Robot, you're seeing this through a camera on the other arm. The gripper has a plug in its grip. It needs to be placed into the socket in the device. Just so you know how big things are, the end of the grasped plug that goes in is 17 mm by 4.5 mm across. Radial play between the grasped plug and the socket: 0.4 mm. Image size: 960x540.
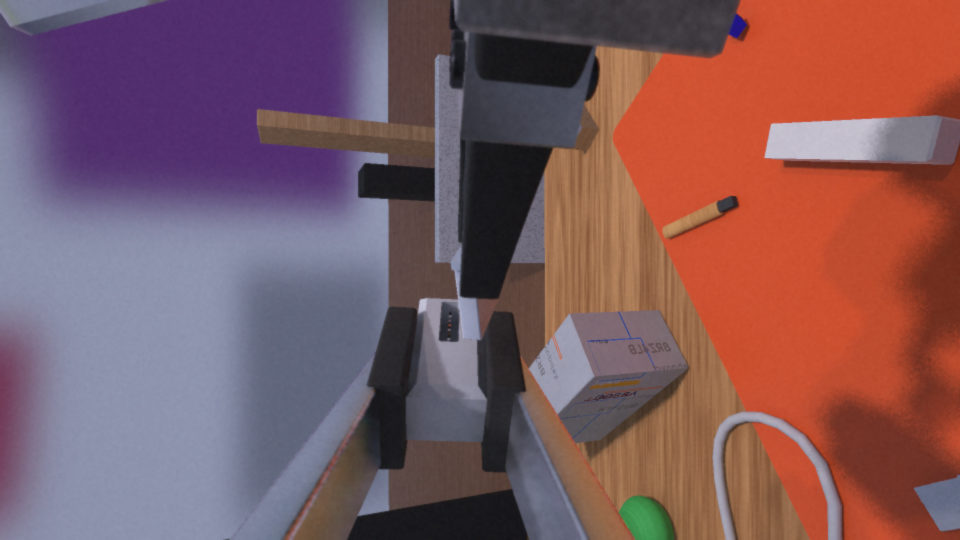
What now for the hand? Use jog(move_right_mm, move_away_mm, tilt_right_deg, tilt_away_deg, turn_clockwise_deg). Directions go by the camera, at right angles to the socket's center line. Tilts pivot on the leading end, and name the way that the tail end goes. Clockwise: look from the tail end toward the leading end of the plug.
jog(-8.1, 11.0, 9, -3, -16)

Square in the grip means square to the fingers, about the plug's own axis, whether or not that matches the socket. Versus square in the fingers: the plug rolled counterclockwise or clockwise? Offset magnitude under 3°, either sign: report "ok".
clockwise

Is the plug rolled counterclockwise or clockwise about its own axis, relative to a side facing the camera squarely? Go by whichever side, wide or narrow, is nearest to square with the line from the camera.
clockwise
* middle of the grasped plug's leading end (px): [481, 319]
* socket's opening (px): [449, 320]

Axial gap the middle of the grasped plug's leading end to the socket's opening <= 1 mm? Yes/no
no
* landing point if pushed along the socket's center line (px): [478, 348]
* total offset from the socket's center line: 13.6 mm
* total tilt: 10°
